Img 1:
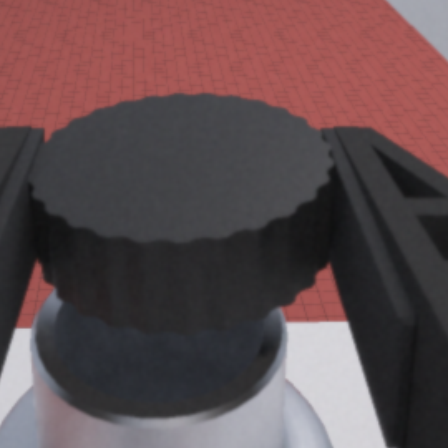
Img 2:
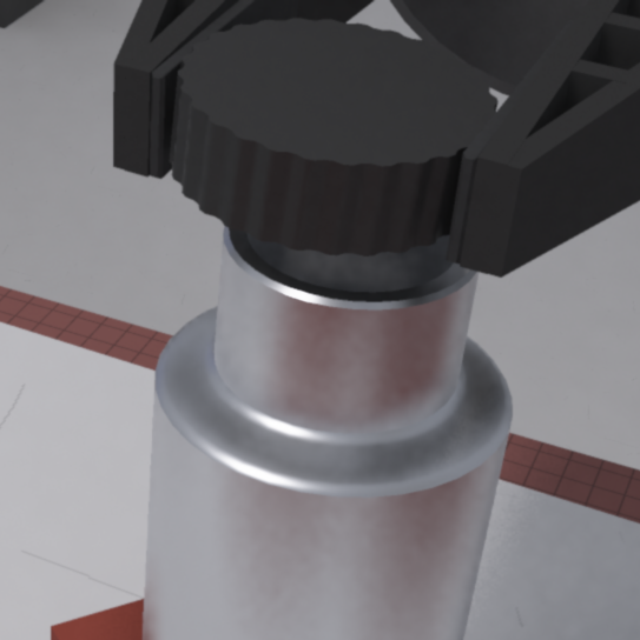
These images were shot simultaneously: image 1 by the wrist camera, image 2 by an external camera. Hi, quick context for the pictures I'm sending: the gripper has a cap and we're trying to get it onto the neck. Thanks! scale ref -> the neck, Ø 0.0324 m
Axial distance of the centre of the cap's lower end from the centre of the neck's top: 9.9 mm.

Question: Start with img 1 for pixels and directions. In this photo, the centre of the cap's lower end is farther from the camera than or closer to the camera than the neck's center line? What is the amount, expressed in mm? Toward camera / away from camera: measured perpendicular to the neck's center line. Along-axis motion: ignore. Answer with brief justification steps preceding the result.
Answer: Img 1: leading end at (184, 233), neck at (159, 320)
Img 2: leading end at (323, 172), neck at (352, 236)
Let g be the gap along the axis, d the offset away from img 1's camera, and s the offset to the right in img 1
s ≈ 3.3 mm
In img 1 it looks 10.3 mm out along the axis: 0.77 g + 0.64 d - 0.01 s = 10.3
In img 2 it looks 7.1 mm out along the axis: 0.87 g - 0.47 d + 0.15 s = 7.1
Solving: g = 9.9 mm, d = 4.2 mm
Answer: 4.2 mm farther

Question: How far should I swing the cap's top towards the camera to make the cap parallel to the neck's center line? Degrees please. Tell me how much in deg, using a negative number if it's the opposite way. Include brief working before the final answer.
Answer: Leading end at (184, 233)
10 mm back along its center line: (180, 164)
If it were straight, that would be at (184, 164)
The difference has a component of 0.2 px farther from the camera
At about 4.0 px/mm, that's 0.2 / 4.0 = 0.0 mm
Its top leans asin(0.0 / 10) = 0° that way
Answer: 0

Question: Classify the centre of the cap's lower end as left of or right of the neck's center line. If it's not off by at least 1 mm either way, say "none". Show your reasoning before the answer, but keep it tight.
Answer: Leading end at (184, 233), neck at (159, 320)
Gap along the axis ≈ 9.9 mm
Pushed straight on, it lands at (184, 298)
Its miss has a component of 25.2 px right
Scale that way ≈ 7.74 px/mm
Offset = 25.2 / 7.74 = 3.3 mm
Answer: right

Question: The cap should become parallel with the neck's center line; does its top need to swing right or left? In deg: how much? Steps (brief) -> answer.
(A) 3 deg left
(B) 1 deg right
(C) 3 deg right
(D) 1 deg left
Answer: Leading end at (184, 233)
10 mm back along its center line: (180, 164)
If it were straight, that would be at (184, 164)
The difference has a component of 4.1 px left
At about 8.07 px/mm, that's 4.1 / 8.07 = 0.5 mm
Its top leans asin(0.5 / 10) = 3° that way, so its leading end points right
Answer: C
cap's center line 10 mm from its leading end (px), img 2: (336, 97)
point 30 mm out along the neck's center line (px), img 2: (382, 6)
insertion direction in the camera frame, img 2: [-0.03, 0.79, 0.61]
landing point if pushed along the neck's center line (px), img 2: (315, 244)

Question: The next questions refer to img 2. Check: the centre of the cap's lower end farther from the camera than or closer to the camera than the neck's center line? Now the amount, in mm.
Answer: 3.0 mm closer

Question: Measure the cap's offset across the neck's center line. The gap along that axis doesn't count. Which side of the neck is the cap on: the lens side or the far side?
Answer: the lens side
